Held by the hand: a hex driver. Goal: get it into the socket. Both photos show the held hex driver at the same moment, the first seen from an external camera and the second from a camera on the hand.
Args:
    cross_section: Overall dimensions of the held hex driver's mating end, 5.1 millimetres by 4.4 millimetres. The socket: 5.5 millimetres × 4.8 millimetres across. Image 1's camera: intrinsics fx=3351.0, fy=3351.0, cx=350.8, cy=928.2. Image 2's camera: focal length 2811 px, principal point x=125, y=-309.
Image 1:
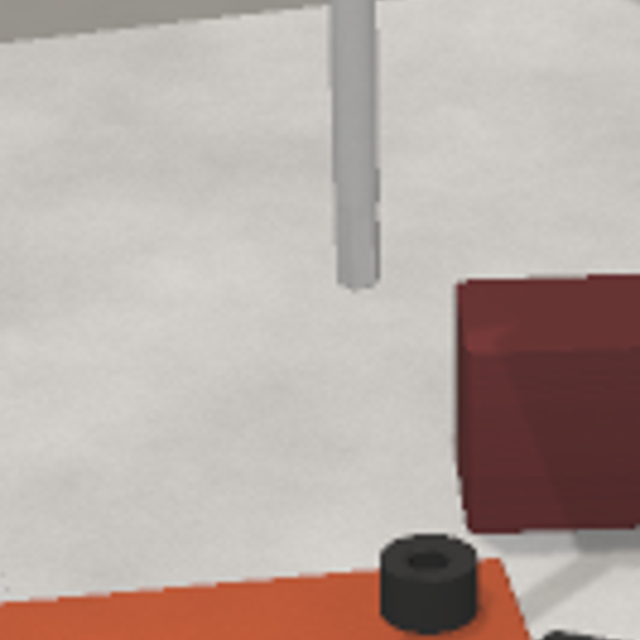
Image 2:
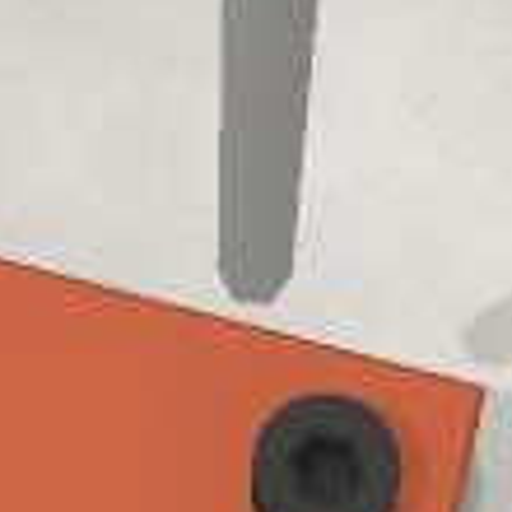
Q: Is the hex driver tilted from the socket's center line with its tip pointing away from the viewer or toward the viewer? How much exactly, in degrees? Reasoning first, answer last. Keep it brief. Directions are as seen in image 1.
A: If it were straight, the hex driver would be seen about 66° from end-on
It's seen about 66° from end-on
Its top leans 66 - 66 = 0°
Answer: 0°

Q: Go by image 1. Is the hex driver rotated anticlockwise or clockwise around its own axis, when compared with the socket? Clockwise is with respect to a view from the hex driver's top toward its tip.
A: anticlockwise

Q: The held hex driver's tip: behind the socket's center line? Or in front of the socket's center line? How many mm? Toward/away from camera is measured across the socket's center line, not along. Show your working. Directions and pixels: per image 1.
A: Image 1: tip at x=358, y=282, socket at x=428, y=557
Image 2: tip at x=254, y=272, socket at x=326, y=466
Let g be the gap along the axis, d the offset away from image 1's camera, and s the offset to the right in image 1
s ≈ -7.7 mm
In image 1 it looks 31.1 mm out along the axis: 0.87 g + 0.48 d + 0.01 s = 31.1
In image 2 it looks 11.7 mm out along the axis: 0.23 g + 0.95 d - 0.21 s = 11.7
Solving: g = 34.6 mm, d = 2.2 mm
Answer: 2.2 mm behind

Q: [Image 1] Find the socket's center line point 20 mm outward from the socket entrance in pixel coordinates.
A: x=427, y=405

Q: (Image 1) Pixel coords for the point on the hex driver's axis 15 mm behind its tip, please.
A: x=355, y=157

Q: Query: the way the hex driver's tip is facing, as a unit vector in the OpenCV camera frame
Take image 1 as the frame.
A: [0.02, 0.82, 0.58]

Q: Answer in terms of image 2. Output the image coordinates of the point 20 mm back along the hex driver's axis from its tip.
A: x=260, y=176

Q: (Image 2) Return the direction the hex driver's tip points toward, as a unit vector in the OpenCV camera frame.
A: [0.02, 0.48, 0.88]

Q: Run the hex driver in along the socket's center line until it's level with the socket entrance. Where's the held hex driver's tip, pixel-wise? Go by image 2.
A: x=247, y=402

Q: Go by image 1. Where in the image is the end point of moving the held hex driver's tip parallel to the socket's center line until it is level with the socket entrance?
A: x=364, y=549

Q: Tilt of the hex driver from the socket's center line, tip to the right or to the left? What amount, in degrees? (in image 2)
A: 0°

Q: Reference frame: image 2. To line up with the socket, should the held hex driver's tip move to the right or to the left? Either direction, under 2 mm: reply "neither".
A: right

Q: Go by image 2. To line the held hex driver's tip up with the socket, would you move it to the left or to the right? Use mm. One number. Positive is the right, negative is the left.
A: 6.1
